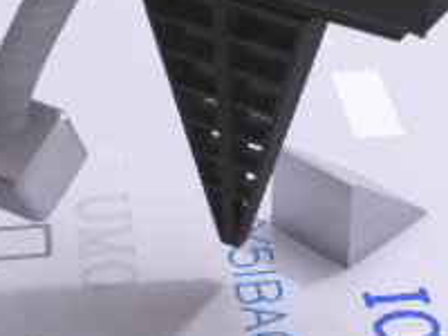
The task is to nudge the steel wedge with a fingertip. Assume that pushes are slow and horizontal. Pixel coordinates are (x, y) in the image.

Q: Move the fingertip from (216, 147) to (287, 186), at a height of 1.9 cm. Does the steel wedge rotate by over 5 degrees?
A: Yes.
